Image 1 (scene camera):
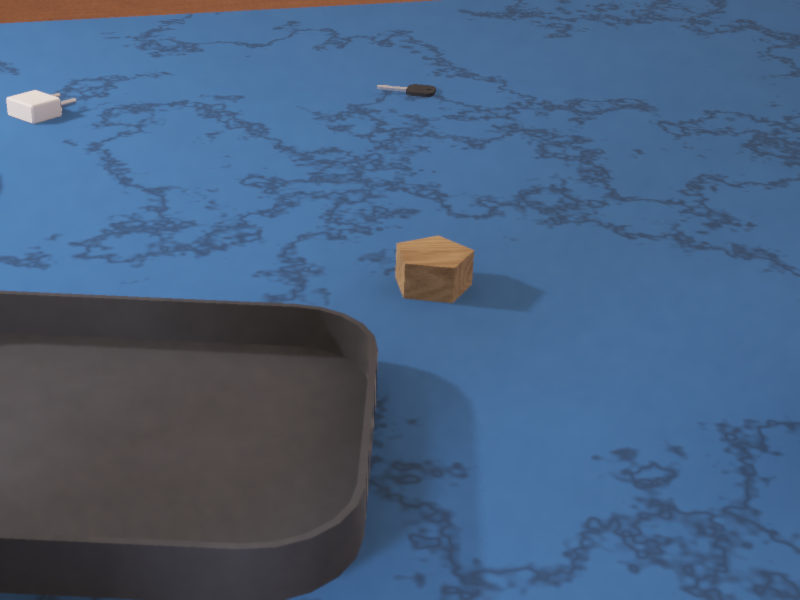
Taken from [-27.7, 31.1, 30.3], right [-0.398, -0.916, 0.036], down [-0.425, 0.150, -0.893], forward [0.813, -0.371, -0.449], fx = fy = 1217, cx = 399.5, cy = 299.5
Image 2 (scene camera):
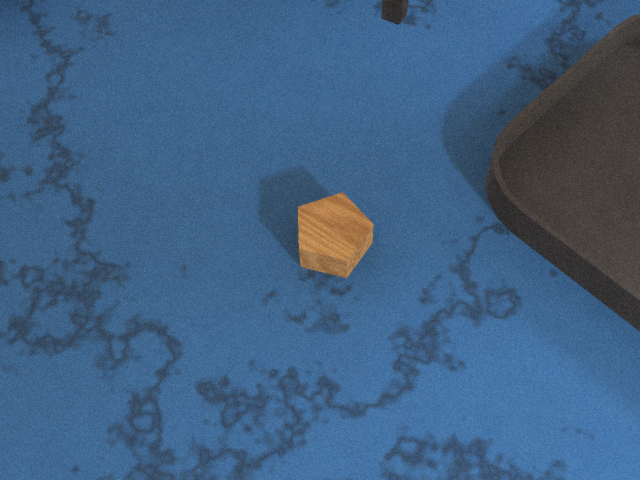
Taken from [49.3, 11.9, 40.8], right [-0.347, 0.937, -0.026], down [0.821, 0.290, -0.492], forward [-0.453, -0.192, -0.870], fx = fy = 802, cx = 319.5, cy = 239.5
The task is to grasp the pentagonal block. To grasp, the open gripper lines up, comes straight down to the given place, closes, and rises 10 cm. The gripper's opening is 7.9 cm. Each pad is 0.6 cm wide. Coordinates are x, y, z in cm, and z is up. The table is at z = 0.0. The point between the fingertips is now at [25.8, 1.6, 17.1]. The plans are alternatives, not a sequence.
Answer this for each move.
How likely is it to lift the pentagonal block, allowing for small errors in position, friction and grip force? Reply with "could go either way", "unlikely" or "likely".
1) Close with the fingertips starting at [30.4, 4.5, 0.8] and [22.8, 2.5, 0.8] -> likely
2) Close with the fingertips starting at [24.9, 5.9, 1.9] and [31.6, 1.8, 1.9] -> could go either way
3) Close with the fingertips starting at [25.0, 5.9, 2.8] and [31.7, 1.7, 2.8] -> unlikely
